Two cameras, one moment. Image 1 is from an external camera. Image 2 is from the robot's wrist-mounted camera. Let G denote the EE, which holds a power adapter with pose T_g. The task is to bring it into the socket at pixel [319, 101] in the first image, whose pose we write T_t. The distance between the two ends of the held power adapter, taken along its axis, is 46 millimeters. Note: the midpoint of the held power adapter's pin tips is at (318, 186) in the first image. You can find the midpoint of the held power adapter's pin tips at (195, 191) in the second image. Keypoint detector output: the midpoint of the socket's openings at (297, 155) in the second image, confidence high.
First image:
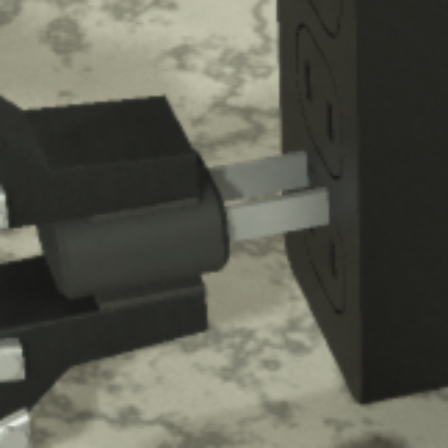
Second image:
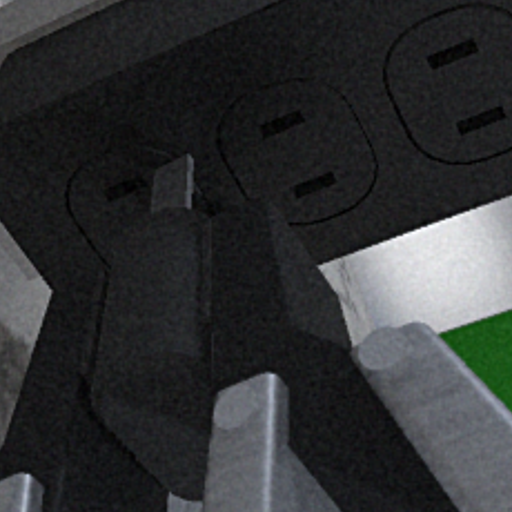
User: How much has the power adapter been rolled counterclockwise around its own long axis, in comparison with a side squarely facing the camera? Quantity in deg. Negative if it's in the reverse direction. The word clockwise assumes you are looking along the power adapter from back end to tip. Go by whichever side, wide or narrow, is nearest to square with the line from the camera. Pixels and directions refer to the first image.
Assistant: -32
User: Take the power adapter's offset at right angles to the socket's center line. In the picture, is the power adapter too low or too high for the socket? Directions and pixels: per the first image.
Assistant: It's too low in the picture.
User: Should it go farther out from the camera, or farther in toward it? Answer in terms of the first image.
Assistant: Farther in toward the camera, 11 mm.
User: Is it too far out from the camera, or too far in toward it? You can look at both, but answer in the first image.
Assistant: Too far out from the camera, 11 mm.
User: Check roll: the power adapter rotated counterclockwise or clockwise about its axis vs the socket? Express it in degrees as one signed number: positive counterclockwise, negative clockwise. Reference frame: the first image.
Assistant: +4
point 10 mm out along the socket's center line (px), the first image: (260, 112)
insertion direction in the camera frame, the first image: [0.96, -0.18, 0.22]
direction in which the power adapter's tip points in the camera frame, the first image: [0.96, -0.18, 0.22]
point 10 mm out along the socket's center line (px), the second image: (303, 194)
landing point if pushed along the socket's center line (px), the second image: (195, 191)
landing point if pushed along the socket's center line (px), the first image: (319, 186)
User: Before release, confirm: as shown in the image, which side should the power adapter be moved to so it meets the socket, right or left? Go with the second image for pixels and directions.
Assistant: Right
